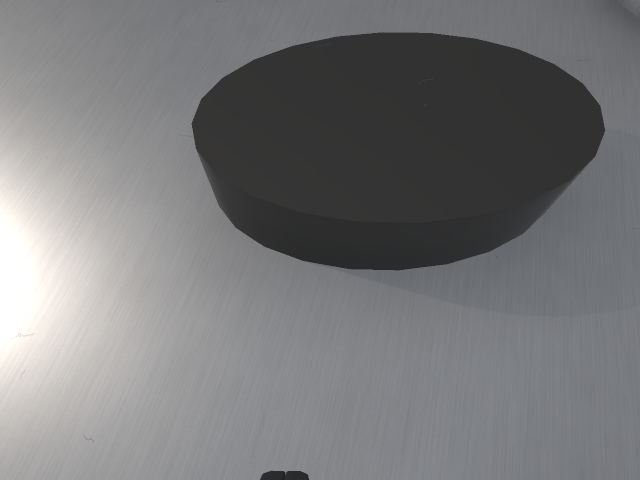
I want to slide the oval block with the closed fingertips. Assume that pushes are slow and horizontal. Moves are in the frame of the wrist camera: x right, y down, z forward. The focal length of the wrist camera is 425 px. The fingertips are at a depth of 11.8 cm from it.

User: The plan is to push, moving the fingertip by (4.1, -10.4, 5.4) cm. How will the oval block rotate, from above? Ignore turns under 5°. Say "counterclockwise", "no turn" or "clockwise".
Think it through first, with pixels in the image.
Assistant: The push goes from (285, 477) to (397, 146).
In the image, it goes mostly up.
The center of mass is at (390, 148). Projected to the push's height, it's at (389, 155).
The push's line passes through the center of mass.
Pushing up, through the center of mass, slides it with almost no turn.
Answer: no turn

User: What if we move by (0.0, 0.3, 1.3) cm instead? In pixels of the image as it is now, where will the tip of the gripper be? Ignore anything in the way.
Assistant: (289, 463)

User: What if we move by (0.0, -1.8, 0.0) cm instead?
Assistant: (285, 411)
